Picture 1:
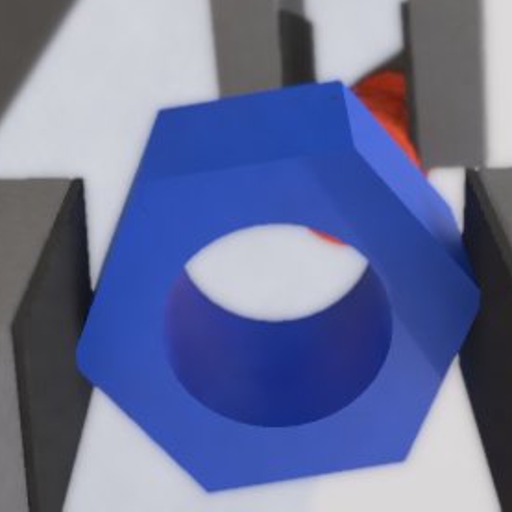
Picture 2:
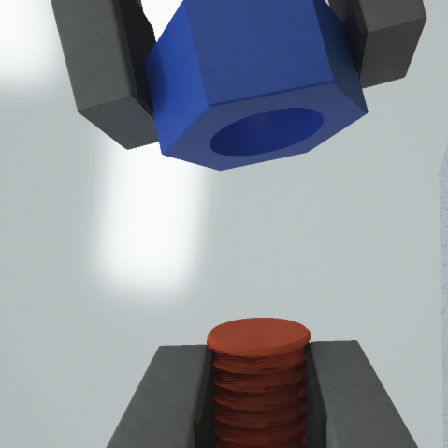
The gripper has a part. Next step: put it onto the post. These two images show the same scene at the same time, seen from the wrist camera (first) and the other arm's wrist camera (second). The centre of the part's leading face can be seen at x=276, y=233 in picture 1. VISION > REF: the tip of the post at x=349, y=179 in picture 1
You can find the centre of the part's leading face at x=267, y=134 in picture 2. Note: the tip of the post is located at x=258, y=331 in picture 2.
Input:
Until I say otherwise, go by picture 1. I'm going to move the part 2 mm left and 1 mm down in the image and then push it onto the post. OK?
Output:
No. That move goes the wrong way. Swing the part's back end 13° left and 14° up in the image, pivoting on its leading end. Move the part 2 mm right and 1 mm down in the image. Then guide it straight on.
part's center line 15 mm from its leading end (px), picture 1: x=277, y=316
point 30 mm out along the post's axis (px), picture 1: x=307, y=233
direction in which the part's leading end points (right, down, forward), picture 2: [0.23, 0.96, -0.14]
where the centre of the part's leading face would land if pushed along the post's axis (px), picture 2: x=270, y=333
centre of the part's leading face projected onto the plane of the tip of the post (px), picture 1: x=333, y=169
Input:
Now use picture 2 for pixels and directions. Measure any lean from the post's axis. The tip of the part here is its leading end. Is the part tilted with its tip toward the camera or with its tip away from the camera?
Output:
It's tilted 16° with its tip toward the camera.
